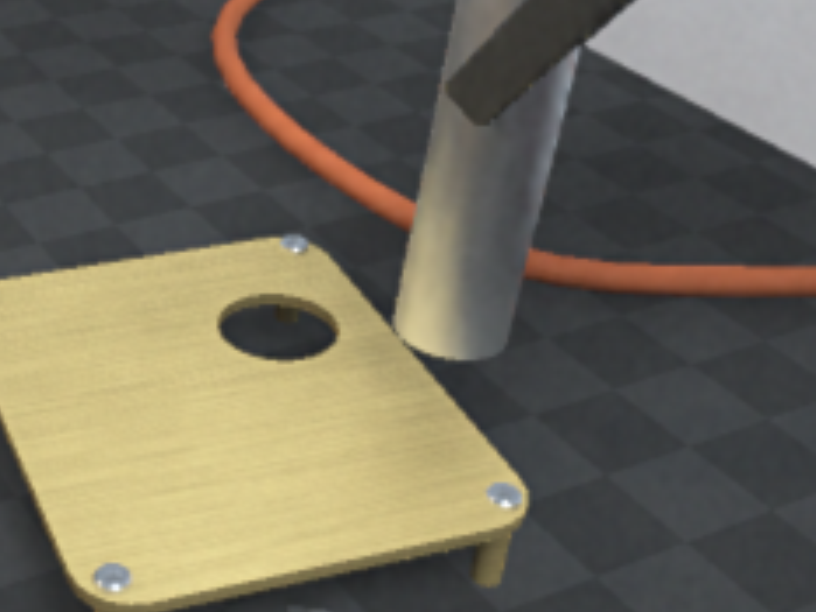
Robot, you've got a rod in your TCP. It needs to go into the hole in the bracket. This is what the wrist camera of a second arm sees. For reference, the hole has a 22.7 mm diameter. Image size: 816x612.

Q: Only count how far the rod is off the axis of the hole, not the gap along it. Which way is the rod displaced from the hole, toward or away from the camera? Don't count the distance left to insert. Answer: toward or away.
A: toward
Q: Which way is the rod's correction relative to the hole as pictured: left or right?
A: Left
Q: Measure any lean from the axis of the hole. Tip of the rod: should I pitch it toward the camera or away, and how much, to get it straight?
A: Away, 4°
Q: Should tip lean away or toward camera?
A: away
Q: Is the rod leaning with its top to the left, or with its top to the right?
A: Top to the right
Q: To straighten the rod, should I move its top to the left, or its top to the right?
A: Top to the left
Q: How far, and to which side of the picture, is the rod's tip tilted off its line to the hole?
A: 2° to the left
